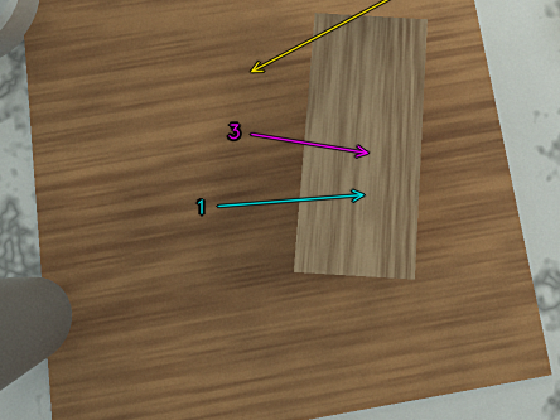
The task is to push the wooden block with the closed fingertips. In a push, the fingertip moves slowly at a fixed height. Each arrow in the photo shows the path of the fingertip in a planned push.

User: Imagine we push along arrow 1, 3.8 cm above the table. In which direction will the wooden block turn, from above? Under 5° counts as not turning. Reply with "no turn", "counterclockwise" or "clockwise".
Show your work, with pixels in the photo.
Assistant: The push goes from (218, 206) to (362, 195).
In the photo, it goes mostly right.
The center of mass is at (365, 148).
The push's line passes below the center of mass.
Pushing right, below the center of mass, turns it counterclockwise.
Answer: counterclockwise
